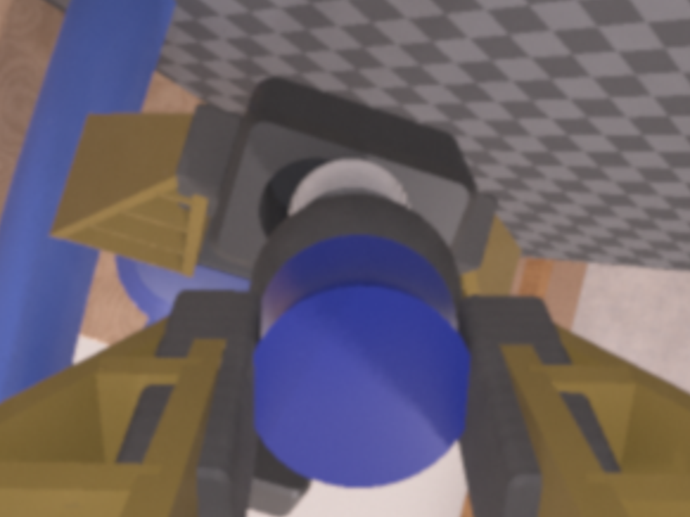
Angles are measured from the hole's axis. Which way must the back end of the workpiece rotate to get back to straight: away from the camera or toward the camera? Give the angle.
Away from the camera, 2°
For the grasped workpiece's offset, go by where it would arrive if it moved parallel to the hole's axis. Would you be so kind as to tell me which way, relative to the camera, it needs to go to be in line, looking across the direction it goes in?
Away from the camera
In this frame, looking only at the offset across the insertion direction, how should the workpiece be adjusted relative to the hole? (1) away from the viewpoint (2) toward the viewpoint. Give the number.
1
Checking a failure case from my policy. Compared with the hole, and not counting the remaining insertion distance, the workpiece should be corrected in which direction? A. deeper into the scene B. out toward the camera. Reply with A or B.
A
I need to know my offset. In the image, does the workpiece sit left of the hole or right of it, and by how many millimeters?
Right of it, 5 mm
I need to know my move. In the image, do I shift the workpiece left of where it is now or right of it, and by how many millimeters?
Left of it, 5 mm
